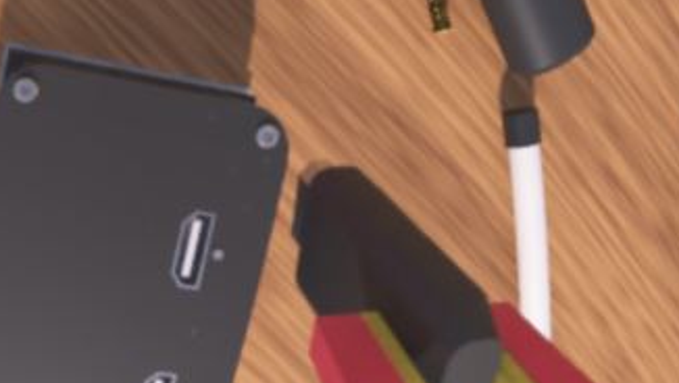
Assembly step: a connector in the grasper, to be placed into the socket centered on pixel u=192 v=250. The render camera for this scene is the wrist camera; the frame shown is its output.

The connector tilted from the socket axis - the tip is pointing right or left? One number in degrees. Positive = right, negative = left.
-3
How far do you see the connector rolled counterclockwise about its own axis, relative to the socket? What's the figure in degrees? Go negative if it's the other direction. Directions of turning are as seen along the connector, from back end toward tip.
10
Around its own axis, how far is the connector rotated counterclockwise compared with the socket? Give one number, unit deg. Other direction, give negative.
10
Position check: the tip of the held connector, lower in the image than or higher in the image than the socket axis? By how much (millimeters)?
17.1 mm higher
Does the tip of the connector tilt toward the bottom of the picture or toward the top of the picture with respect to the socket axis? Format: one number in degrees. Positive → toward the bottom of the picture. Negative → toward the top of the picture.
-13
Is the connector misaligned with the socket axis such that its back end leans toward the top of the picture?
no
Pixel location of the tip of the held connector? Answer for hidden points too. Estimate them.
x=308, y=203
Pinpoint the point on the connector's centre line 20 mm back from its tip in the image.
x=359, y=267
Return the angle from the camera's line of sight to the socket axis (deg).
18
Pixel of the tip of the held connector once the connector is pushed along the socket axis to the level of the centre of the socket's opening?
x=246, y=162
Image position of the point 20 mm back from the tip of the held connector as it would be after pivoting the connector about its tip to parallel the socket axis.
x=355, y=234
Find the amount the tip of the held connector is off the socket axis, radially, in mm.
19.9
